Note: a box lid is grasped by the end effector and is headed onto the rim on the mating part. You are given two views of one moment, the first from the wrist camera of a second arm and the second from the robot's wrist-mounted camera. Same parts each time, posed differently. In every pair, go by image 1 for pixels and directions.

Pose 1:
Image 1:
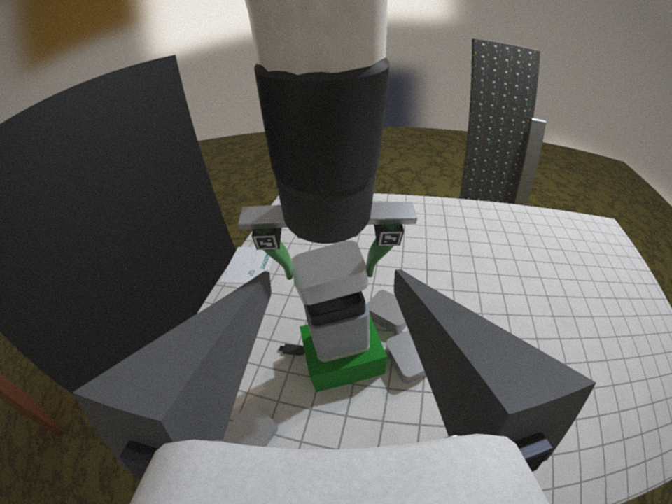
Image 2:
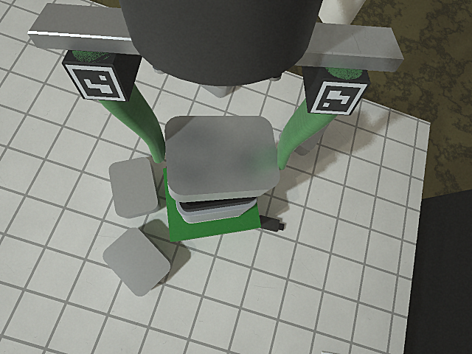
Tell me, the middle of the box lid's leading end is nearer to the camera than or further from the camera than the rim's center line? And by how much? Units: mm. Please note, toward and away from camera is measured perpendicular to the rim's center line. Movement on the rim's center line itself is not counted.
3 mm nearer
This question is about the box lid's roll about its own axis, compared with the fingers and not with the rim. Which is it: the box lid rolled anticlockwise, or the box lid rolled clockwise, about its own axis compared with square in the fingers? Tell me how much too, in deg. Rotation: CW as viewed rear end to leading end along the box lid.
9.2 deg anticlockwise
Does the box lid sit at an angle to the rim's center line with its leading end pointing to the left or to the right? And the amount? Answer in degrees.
5.1 deg right
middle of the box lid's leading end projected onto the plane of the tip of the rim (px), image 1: (334, 298)

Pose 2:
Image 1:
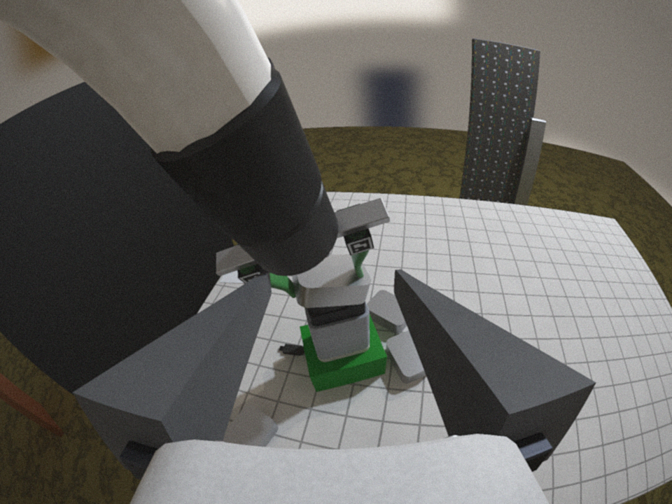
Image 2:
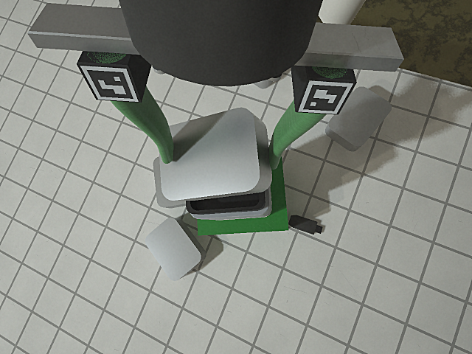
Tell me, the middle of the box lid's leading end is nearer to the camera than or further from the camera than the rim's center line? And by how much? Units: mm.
11 mm nearer
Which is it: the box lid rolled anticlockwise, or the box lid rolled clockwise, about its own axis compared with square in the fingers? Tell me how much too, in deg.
9.2 deg anticlockwise
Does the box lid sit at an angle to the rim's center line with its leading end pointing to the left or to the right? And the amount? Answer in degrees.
15.2 deg left
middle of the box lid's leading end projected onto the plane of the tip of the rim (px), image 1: (331, 305)

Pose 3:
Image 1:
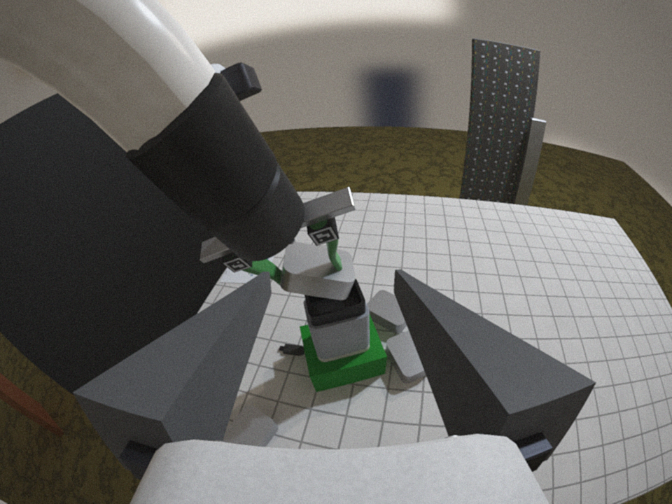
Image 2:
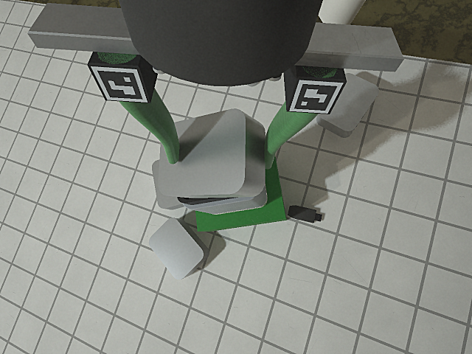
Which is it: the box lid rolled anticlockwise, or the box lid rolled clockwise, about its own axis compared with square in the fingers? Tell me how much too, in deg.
2.0 deg anticlockwise
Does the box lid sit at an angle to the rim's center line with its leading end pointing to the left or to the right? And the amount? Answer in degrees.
21.0 deg left
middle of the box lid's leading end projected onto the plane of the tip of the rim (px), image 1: (318, 298)

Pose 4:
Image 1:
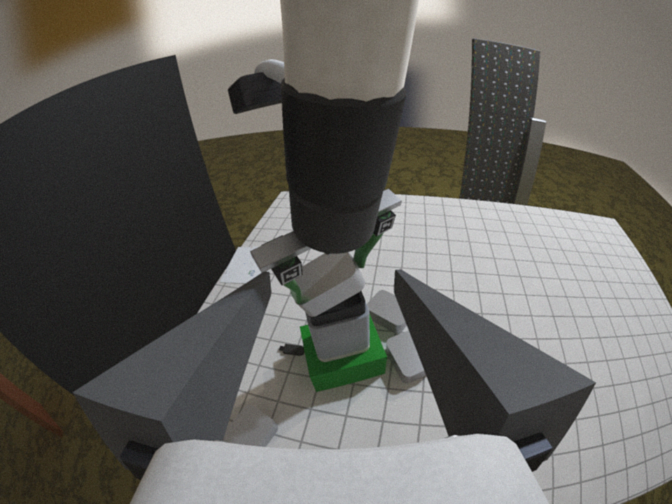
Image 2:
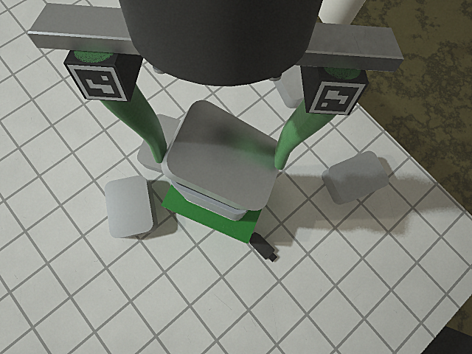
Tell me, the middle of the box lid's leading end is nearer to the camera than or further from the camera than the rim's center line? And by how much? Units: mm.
0 mm
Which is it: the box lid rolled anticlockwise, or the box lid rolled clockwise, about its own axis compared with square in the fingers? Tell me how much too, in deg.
19.9 deg clockwise
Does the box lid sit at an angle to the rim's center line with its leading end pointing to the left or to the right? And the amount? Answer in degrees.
21.6 deg right
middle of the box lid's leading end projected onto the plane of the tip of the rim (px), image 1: (333, 296)
